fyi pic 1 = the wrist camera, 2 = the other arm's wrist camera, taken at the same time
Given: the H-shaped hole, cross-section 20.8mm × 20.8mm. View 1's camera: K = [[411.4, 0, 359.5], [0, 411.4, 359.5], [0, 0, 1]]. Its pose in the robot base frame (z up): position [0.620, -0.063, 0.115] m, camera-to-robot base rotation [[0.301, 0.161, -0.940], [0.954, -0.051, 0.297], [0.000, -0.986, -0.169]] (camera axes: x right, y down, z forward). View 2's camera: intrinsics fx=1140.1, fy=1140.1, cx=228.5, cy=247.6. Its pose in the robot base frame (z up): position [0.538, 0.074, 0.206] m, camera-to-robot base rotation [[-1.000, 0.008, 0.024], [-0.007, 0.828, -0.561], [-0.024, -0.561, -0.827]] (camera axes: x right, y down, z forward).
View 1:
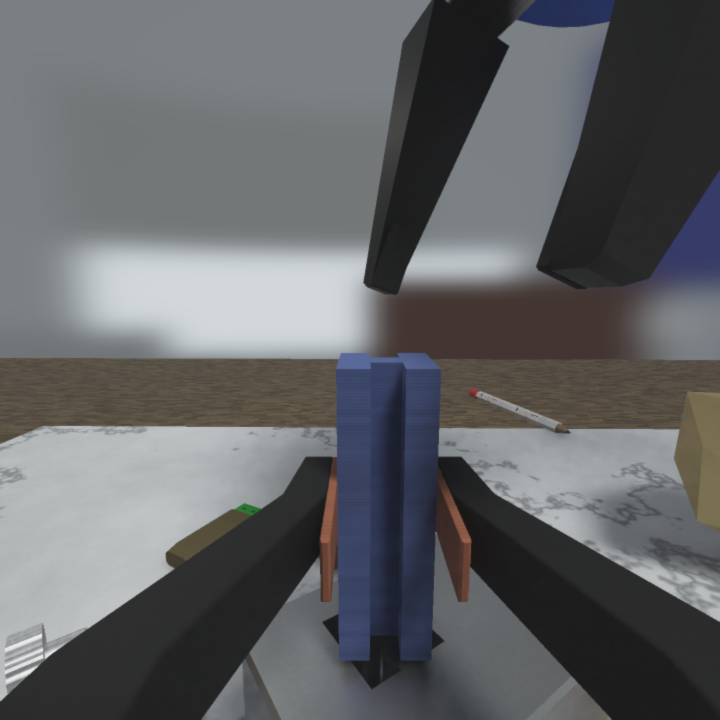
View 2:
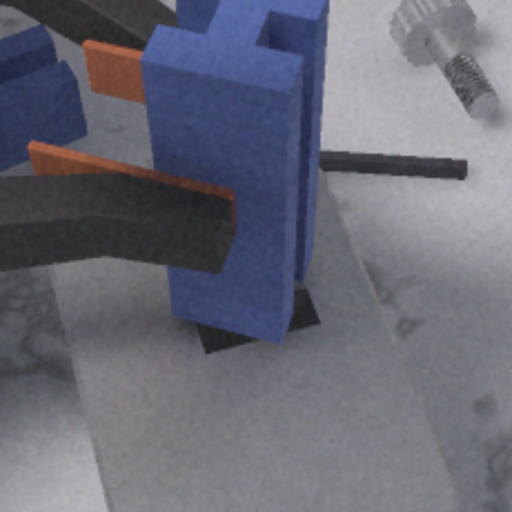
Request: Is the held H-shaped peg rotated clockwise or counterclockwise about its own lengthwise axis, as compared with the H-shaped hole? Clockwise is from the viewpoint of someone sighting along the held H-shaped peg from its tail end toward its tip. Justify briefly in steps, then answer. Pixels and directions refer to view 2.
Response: Across its tip, its midline runs from (191, 269) to (297, 297)
Matched to the H-shaped hole, that would run from (190, 297) to (297, 269)
So it's rolled about 34° clockwise
=> clockwise

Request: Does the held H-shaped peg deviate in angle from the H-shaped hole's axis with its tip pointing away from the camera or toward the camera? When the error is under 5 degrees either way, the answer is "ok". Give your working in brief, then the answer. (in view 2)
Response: Tip at (244, 283)
50 mm back along its center line: (239, 90)
If it were straight, that would be at (239, 90)
The difference has a component of 0.0 px toward the camera
At about 5.42 px/mm, that's 0.0 / 5.42 = 0.0 mm
Its tail end leans asin(0.0 / 50) = 0° that way
=> ok

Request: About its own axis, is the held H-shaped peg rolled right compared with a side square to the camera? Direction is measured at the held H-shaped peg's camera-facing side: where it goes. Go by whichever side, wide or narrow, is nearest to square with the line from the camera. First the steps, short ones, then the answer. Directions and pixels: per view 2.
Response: Across its tip, its midline runs from (191, 269) to (297, 297)
Square to the camera, that would run from (188, 284) to (300, 282)
So it's rolled about 19° left
=> no
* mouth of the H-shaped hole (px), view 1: (381, 631)
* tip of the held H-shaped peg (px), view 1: (382, 623)
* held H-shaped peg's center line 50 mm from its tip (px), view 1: (384, 419)
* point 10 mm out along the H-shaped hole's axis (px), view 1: (382, 593)
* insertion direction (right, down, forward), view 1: [0.00, 0.99, 0.17]
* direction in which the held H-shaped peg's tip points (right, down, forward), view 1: [0.00, 0.99, 0.17]
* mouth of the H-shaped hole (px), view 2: (246, 290)
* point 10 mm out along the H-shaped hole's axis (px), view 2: (245, 258)
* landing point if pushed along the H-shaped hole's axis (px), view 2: (244, 290)
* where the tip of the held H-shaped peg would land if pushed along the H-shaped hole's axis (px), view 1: (382, 632)
